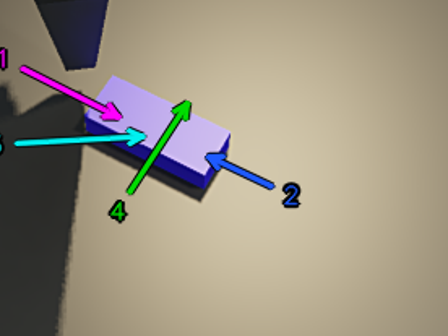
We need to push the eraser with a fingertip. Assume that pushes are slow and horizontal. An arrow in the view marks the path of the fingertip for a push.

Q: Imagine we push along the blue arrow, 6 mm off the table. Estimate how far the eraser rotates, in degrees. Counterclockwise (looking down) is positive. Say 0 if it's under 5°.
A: 0

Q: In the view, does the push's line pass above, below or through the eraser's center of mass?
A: Through it

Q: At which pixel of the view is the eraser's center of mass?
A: [157, 131]

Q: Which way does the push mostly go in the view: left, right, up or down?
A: left

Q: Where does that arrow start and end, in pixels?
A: From [271, 186] to [208, 156]
